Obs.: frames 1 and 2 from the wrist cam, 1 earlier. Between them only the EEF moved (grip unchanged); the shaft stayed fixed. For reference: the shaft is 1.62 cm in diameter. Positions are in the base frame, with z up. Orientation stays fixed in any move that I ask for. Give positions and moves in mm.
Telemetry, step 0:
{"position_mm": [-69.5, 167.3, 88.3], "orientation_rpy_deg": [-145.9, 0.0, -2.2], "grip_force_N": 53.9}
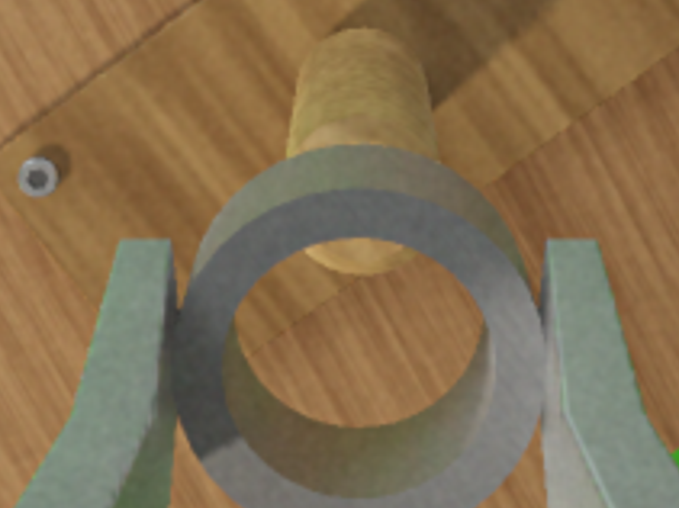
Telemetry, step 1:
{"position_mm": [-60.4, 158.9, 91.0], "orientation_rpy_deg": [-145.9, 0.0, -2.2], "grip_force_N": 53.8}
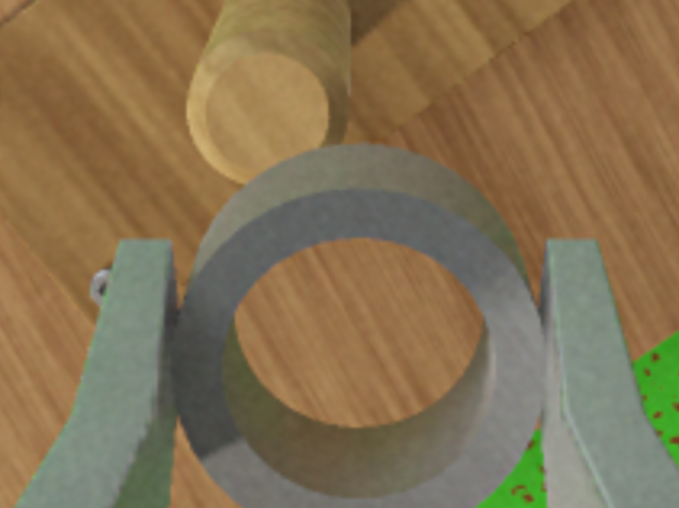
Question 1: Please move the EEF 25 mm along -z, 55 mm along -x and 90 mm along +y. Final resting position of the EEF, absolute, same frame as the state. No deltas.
[-115.4, 248.9, 66.0]
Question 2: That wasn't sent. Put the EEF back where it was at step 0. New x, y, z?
[-69.5, 167.3, 88.3]
